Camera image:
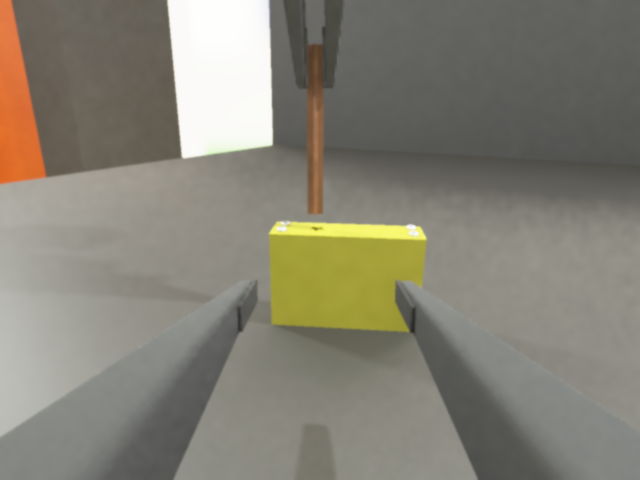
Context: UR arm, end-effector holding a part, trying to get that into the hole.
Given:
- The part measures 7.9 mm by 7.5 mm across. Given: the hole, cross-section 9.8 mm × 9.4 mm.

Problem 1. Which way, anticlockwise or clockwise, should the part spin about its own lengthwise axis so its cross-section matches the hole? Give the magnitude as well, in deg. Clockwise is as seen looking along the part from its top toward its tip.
Can't tell exactly from this view: probably between 19 deg clockwise and 12 deg anticlockwise. A closer look or another angle would help.
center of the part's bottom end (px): (315, 213)
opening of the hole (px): (316, 228)
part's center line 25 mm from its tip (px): (315, 164)
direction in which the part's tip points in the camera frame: [0.00, 0.96, 0.29]
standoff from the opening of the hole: 8 mm
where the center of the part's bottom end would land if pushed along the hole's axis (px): (315, 227)
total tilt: 1 deg
